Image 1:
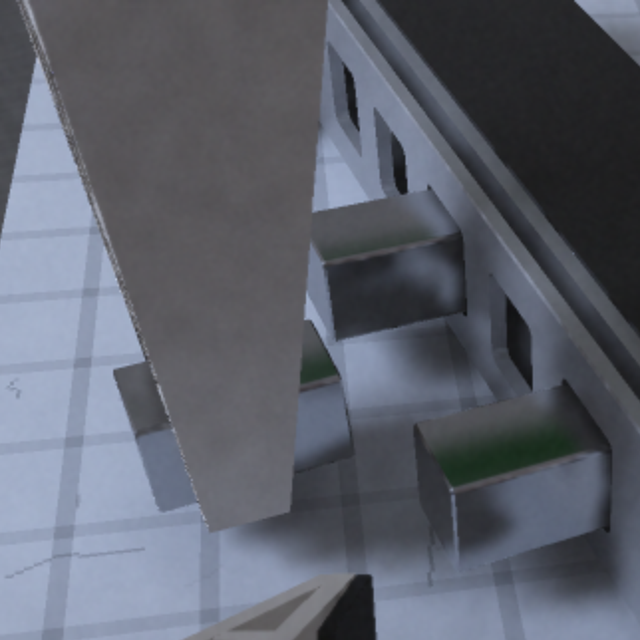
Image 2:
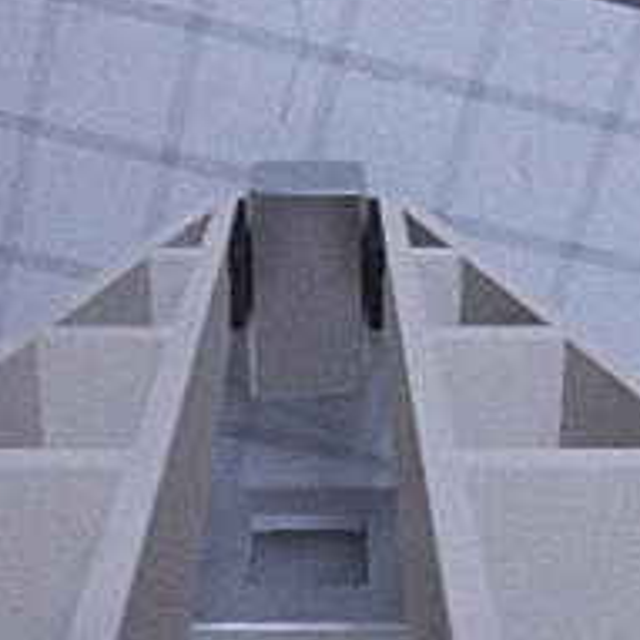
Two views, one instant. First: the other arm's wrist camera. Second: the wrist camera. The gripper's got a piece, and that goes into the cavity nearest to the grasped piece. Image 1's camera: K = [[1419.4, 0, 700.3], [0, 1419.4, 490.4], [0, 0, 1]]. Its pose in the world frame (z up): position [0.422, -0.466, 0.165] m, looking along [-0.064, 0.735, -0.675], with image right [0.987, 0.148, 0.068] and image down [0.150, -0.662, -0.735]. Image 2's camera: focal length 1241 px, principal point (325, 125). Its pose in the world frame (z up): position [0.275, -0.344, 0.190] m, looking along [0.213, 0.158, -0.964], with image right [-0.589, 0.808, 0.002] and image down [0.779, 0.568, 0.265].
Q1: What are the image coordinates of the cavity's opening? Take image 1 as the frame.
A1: (510, 344)

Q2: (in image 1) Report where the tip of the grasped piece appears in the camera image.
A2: (333, 387)

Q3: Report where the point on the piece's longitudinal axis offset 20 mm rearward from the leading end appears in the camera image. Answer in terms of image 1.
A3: (208, 422)

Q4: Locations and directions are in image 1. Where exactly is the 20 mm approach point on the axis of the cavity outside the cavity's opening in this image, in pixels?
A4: (396, 372)

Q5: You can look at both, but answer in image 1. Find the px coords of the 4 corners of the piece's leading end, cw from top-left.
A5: (311, 319), (341, 377), (355, 455), (326, 396)

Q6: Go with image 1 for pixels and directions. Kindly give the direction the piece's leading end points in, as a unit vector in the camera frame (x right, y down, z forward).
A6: [0.89, -0.30, 0.36]

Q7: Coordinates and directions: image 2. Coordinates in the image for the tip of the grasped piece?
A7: (308, 372)

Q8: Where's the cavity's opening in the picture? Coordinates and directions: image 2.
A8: (307, 548)

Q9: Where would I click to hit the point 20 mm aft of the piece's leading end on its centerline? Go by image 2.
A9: (307, 247)

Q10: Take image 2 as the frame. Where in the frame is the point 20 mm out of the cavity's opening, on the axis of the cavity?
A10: (306, 434)

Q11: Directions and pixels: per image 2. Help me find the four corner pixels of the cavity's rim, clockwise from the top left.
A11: (250, 514), (365, 514), (369, 585), (243, 586)

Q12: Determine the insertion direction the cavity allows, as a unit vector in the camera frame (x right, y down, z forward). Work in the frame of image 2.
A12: [0.00, 0.96, 0.26]

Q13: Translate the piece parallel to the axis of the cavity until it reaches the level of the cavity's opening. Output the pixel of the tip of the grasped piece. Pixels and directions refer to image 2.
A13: (308, 548)

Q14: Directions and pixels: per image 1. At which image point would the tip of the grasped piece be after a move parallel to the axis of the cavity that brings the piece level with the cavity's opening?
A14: (510, 344)

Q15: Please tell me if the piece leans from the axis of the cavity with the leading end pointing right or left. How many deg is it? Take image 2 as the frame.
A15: 0°

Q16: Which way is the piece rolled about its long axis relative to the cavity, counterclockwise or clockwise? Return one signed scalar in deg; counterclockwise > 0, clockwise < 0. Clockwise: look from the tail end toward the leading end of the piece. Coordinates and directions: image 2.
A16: 0

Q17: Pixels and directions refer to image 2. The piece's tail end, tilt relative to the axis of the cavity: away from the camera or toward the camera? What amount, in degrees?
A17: Away, 2°

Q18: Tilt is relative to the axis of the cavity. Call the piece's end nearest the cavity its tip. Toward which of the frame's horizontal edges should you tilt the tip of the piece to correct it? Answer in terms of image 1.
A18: Toward the bottom edge

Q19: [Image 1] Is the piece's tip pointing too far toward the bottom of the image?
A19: No
